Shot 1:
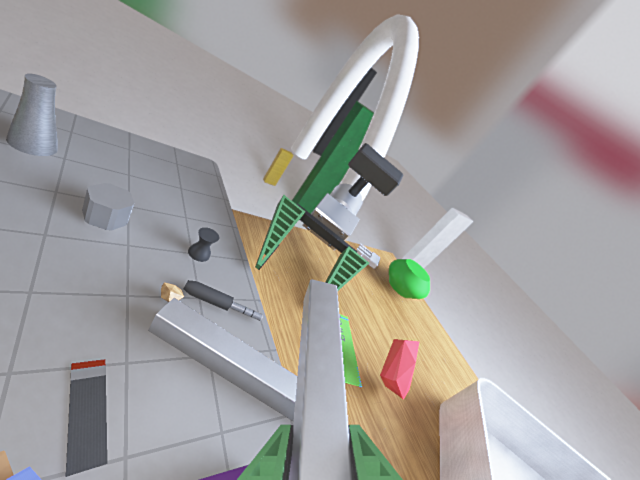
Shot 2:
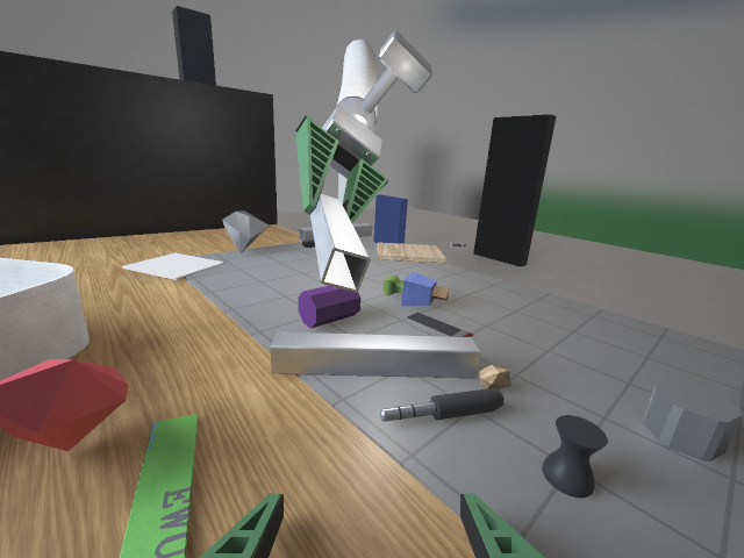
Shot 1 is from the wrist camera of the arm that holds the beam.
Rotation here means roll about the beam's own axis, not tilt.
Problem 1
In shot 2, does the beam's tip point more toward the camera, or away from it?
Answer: Toward

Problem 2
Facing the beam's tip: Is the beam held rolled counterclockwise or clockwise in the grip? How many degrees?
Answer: Counterclockwise, 16.0°
